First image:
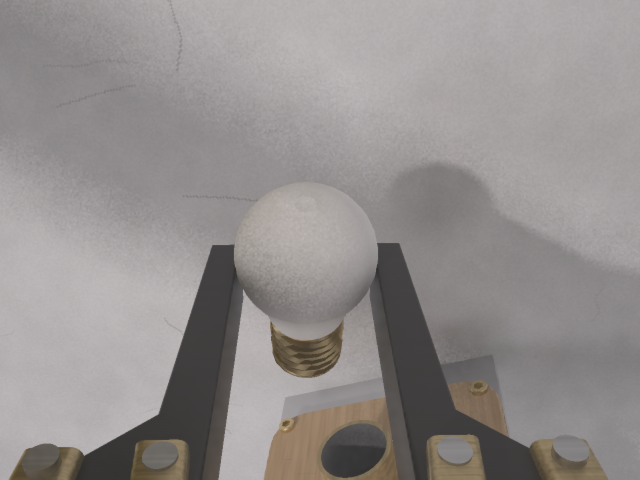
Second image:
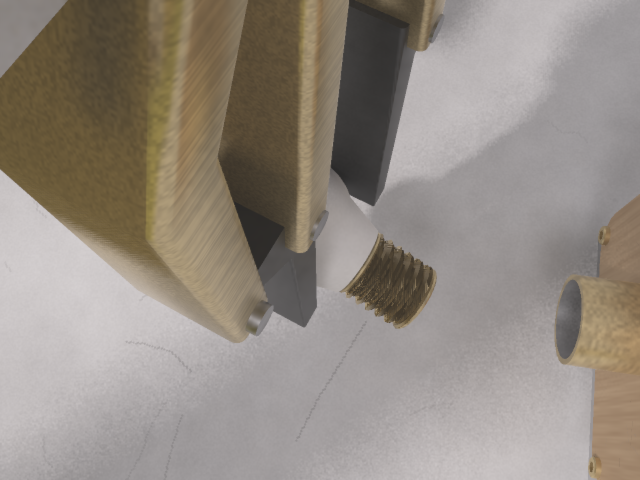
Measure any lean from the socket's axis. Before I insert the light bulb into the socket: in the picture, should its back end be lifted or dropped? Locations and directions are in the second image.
Dropped
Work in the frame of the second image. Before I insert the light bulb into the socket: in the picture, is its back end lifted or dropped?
Lifted
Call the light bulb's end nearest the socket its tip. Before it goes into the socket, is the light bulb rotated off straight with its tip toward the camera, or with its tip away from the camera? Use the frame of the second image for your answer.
It's rotated with its tip away from the camera.
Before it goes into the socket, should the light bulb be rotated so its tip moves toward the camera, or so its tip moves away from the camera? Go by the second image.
It should be rotated so its tip moves toward the camera.
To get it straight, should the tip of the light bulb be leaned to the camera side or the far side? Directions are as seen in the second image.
Lean it 15° to the camera side.
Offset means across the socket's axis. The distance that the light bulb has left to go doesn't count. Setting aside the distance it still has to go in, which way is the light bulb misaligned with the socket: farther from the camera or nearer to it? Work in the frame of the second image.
Farther
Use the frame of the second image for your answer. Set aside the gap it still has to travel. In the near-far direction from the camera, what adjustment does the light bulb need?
Move it nearer the camera.
